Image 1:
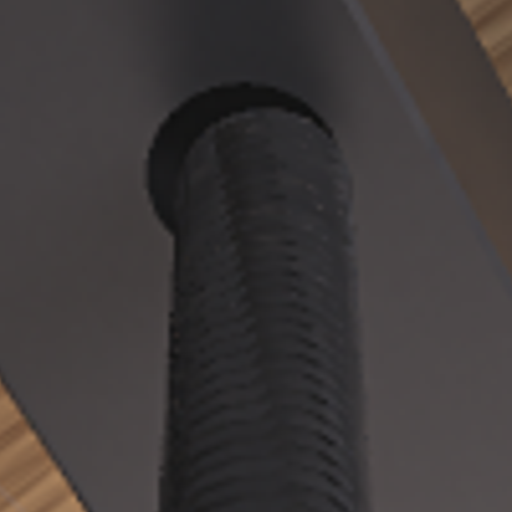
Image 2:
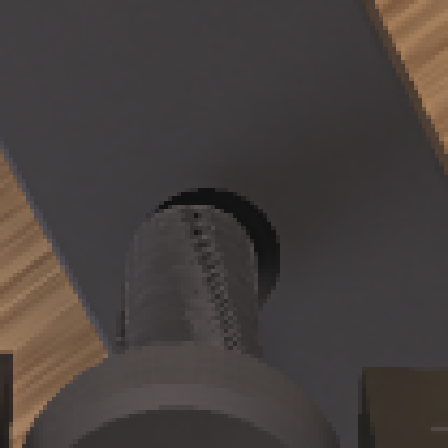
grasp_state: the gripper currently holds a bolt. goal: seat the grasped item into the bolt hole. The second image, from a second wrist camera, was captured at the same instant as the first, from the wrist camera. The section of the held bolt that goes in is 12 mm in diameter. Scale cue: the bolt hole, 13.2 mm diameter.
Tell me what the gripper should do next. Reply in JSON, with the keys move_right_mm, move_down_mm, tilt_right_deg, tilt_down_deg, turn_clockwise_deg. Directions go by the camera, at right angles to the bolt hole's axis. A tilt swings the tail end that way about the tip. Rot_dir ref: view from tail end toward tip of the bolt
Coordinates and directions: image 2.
{"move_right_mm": 1.4, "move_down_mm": 0.0, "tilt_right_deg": 0, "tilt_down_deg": 0, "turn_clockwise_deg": 0}
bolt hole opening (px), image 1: [244, 175]
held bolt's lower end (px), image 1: [264, 188]
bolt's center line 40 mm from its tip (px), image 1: [265, 481]
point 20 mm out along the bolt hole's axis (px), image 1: [242, 307]
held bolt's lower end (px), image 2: [192, 264]
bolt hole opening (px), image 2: [207, 258]
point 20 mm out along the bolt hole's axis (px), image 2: [206, 318]
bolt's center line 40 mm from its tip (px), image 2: [186, 398]
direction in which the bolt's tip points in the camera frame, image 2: [-0.01, -0.26, 0.96]
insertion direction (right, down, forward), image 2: [-0.01, -0.26, 0.96]
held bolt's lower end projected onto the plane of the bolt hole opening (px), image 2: [192, 258]
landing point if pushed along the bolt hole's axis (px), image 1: [264, 174]

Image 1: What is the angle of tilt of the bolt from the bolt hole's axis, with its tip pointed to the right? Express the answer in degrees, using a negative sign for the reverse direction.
0.0

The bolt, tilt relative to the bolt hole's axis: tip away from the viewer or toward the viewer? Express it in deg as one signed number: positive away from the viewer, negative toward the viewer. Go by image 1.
0.0
